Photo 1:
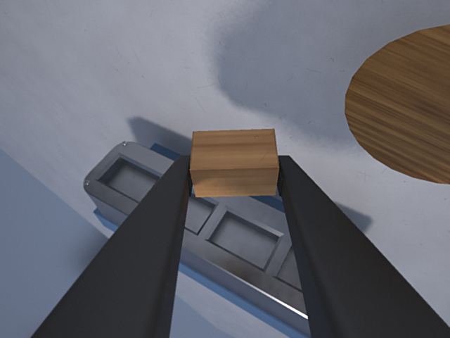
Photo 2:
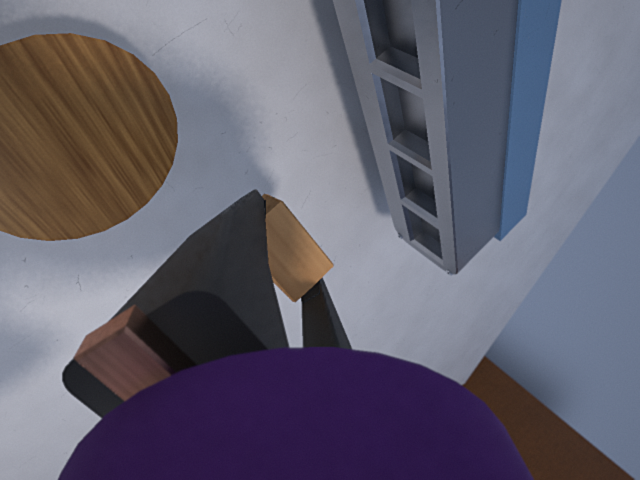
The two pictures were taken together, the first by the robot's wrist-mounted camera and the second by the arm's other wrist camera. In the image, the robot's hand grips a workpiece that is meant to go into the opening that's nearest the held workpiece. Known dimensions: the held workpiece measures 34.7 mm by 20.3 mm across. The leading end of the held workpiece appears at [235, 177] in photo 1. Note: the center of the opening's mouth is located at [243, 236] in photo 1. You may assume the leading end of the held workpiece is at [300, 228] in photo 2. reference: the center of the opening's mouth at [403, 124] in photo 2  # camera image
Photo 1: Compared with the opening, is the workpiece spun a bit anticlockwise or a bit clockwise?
anticlockwise
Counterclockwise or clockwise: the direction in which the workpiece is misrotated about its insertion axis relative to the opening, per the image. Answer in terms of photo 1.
counterclockwise
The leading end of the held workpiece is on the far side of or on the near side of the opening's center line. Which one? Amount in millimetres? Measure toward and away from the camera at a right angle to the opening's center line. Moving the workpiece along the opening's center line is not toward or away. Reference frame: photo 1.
Far side, 2 mm
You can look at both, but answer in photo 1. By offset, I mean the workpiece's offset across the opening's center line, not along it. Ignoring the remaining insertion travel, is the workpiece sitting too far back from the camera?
Yes.
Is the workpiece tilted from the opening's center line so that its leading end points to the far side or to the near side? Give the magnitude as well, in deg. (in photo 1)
Near side, 1°
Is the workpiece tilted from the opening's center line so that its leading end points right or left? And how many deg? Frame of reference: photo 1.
Right, 1°
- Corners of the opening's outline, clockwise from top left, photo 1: [226, 208], [279, 235], [263, 267], [208, 238]
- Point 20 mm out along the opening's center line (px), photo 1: [244, 221]
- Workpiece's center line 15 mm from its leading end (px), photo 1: [234, 157]
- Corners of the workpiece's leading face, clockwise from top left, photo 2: [267, 194], [282, 201], [333, 263], [314, 251]
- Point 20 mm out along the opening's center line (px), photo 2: [369, 154]
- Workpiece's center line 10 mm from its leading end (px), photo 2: [281, 245]
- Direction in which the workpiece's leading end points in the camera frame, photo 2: [0.72, -0.67, 0.16]
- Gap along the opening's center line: 61 mm
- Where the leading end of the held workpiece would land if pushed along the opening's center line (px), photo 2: [405, 132]
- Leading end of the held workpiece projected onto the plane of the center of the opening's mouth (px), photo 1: [236, 233]
